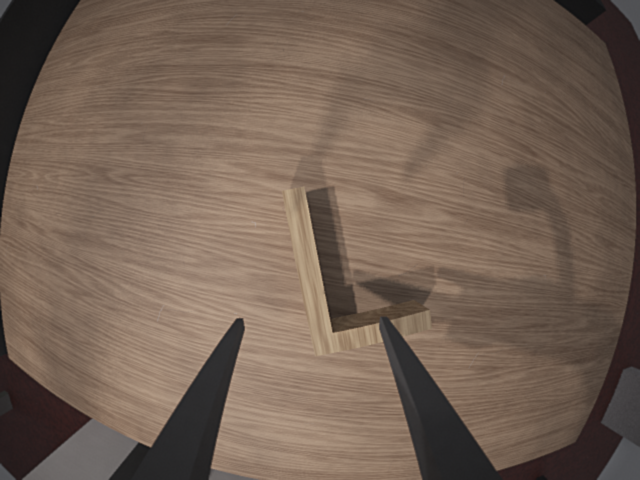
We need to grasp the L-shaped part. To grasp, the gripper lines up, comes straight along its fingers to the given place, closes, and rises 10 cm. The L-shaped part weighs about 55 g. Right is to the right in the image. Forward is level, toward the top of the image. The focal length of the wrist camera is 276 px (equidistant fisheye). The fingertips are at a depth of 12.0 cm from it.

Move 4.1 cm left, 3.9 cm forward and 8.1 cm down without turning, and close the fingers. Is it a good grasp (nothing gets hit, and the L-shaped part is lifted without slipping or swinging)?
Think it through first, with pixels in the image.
Open fingertips: [216, 237] and [298, 236]
Their height above the table: 1.2 cm
Way in: a finger hits the L-shaped part at [296, 252].
Answer: No.

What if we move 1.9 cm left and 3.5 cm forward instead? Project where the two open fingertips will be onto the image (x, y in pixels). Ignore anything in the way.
[203, 246] and [340, 245]

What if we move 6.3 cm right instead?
[381, 322] and [491, 311]
